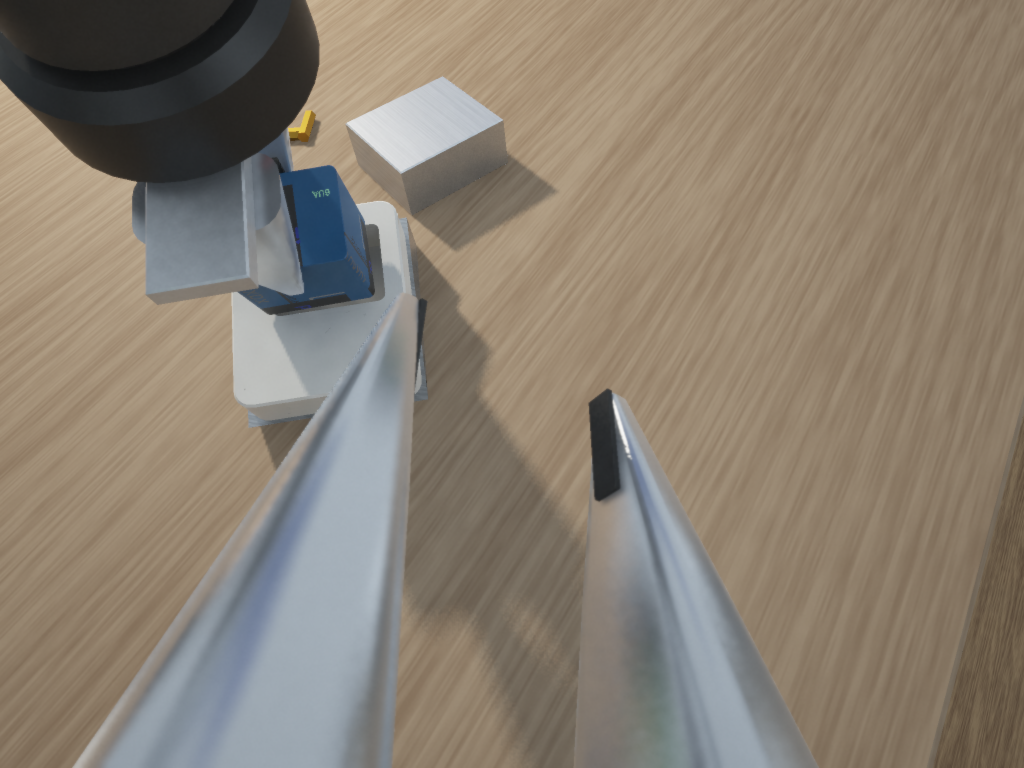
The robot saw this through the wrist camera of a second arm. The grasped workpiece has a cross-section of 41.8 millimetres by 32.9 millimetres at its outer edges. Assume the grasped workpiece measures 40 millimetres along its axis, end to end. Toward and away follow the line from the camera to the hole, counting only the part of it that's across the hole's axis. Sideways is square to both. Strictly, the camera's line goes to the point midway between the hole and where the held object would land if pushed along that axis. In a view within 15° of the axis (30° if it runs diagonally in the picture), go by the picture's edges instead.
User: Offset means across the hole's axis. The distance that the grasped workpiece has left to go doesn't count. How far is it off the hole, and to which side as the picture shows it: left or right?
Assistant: 2.9 mm to the left

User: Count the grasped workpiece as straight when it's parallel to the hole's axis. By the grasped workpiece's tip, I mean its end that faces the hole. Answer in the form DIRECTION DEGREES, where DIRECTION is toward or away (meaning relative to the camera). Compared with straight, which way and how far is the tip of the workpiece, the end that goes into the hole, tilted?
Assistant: away 8
